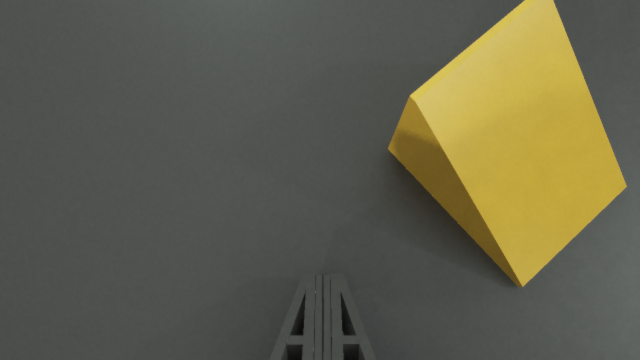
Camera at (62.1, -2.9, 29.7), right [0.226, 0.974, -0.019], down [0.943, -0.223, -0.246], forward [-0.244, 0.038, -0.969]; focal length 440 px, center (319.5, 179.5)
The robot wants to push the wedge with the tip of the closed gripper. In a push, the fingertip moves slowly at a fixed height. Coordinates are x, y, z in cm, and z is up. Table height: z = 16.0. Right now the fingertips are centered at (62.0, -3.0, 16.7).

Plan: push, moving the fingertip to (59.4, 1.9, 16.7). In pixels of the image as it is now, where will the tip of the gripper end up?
(460, 168)

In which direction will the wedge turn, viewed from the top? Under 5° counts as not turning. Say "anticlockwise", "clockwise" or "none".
none

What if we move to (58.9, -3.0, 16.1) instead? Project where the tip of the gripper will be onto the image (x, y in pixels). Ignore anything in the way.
(301, 191)

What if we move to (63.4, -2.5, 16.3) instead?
(352, 334)

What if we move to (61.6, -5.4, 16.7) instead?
(240, 296)

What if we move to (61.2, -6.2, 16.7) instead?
(208, 286)
